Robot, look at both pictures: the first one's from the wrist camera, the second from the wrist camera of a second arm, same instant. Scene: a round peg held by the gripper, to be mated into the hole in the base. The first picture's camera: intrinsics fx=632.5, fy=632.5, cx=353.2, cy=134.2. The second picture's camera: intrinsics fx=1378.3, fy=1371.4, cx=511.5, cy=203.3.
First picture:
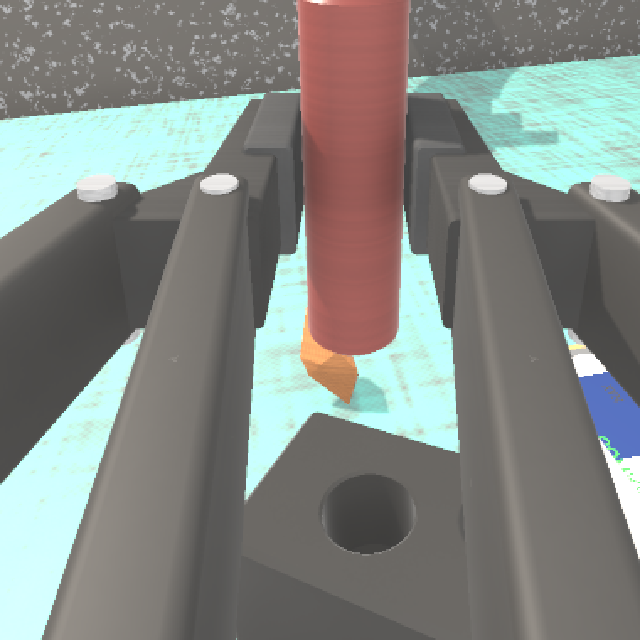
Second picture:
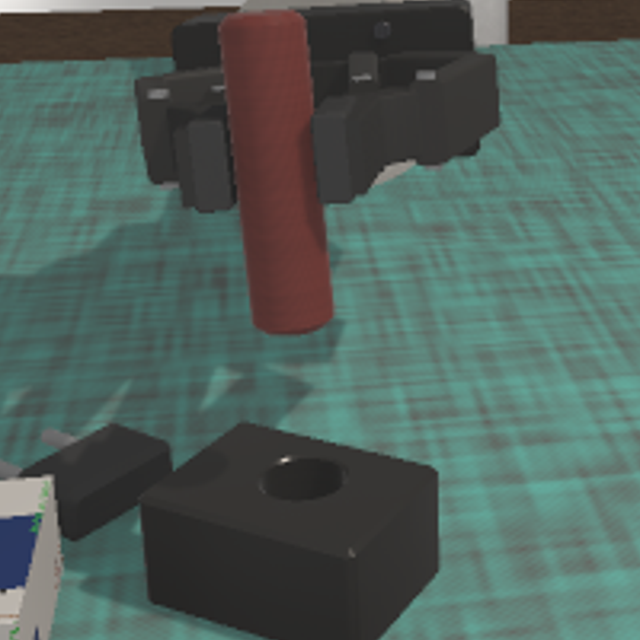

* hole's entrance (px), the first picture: (368,508)
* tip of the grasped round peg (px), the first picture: (353,331)
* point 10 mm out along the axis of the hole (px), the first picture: (365,470)
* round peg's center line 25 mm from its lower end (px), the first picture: (353,222)
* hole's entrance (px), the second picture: (303,477)
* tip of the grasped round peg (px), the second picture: (294,326)
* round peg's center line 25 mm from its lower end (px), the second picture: (282,216)
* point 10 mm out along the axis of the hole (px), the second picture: (301,438)
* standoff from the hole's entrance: 40 mm
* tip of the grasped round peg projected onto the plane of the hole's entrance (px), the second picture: (302,486)
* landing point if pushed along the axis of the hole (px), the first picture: (366,491)

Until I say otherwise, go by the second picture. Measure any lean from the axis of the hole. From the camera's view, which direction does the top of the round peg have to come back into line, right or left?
Right

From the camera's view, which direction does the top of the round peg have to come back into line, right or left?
Right

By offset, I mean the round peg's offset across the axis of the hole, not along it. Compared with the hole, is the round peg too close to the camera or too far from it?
Too close

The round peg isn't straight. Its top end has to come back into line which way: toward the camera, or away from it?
toward

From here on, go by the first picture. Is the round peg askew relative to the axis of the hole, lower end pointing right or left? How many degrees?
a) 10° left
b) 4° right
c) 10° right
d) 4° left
d
